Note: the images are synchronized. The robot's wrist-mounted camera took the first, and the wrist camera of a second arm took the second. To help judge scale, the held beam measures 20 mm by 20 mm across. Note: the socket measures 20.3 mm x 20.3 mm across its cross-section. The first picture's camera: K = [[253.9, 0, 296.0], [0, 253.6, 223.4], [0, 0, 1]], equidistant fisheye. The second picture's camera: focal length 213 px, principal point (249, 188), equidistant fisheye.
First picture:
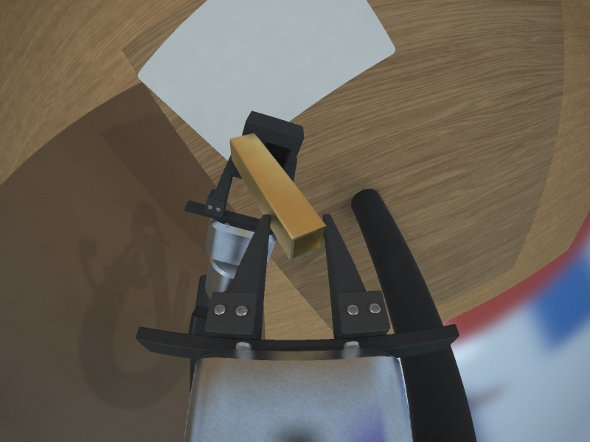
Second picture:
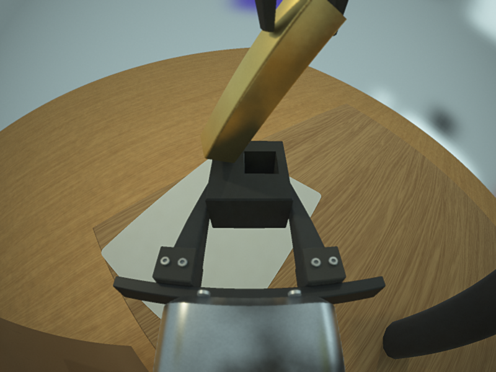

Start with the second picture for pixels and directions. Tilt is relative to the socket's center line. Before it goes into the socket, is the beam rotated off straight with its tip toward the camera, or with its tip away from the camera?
It's rotated with its tip away from the camera.
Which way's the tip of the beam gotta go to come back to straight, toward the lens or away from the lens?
Toward
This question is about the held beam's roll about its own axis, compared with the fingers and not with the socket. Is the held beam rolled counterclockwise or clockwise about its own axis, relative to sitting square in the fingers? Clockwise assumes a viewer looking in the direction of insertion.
Clockwise
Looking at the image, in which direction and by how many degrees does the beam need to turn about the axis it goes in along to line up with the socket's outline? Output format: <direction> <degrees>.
clockwise 18.0
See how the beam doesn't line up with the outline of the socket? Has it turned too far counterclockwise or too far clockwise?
counterclockwise
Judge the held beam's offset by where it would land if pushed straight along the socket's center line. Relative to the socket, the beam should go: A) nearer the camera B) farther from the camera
A
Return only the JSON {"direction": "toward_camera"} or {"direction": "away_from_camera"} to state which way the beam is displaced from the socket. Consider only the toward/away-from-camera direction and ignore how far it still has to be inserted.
{"direction": "away_from_camera"}
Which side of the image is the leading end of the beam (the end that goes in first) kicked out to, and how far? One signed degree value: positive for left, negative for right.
30.0°
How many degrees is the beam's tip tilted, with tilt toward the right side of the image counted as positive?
-30.0°
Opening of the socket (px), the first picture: (275, 156)
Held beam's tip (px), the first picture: (243, 147)
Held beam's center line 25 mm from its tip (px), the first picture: (255, 164)
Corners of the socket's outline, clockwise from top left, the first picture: (266, 142), (291, 149), (283, 171), (259, 164)
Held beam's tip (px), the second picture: (217, 148)
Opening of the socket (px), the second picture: (260, 161)
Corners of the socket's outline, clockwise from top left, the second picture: (244, 151), (276, 151), (279, 173), (243, 173)
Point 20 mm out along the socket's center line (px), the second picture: (262, 134)
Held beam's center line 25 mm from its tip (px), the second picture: (237, 116)
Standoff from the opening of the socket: 7.2 mm
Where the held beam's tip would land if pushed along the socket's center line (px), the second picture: (218, 157)
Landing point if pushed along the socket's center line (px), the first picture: (244, 143)
